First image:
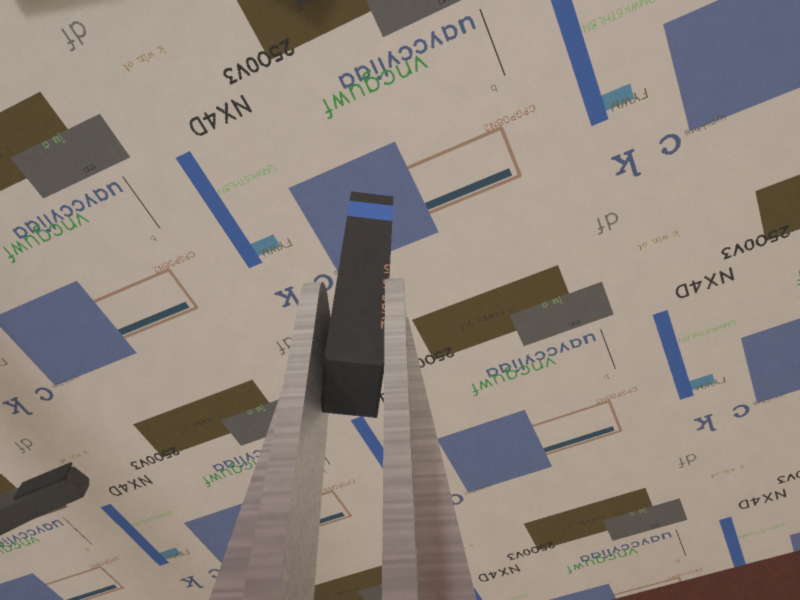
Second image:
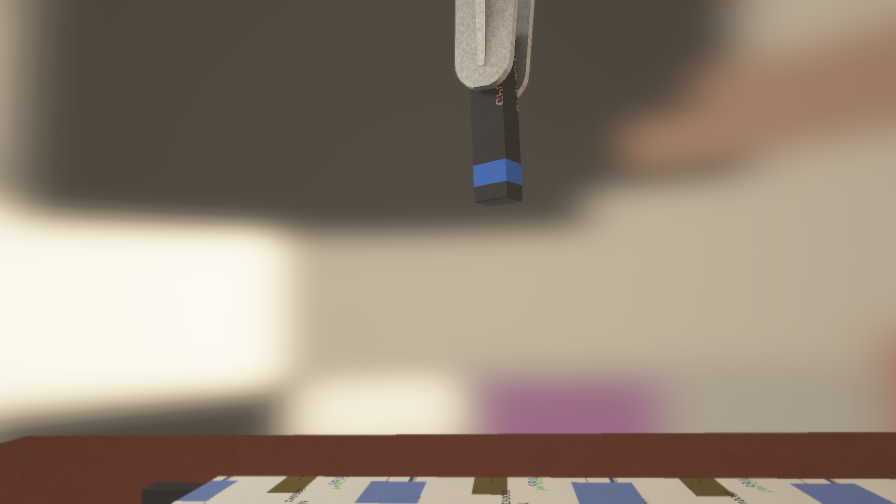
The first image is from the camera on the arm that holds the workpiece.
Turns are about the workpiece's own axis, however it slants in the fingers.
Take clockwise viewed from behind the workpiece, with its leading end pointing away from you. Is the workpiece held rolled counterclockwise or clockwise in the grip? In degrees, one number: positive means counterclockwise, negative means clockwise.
-10

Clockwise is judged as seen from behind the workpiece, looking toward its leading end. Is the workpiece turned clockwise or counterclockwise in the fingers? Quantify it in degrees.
clockwise, 10°

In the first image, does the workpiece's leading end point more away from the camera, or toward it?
away
